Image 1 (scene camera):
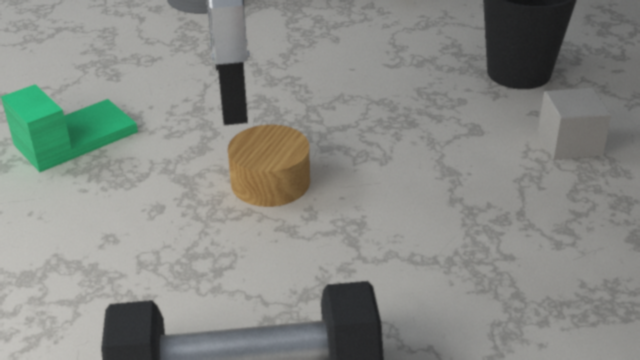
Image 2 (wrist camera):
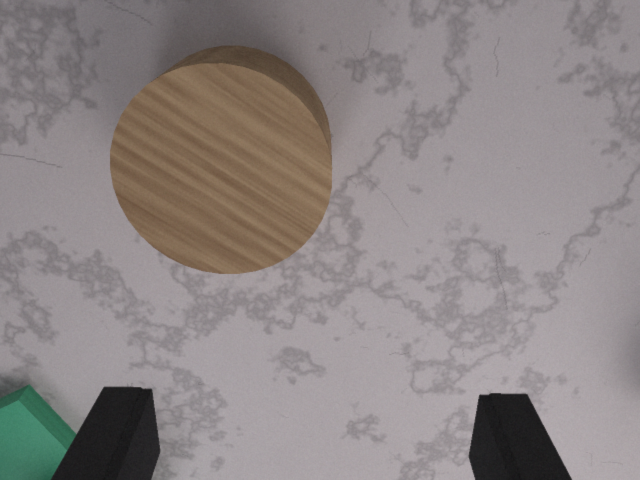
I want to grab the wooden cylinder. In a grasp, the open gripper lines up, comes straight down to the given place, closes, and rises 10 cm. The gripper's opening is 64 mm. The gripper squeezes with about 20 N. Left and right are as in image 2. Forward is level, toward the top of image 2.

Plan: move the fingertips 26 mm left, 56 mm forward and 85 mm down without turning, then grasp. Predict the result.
It slips out as the fingers close.
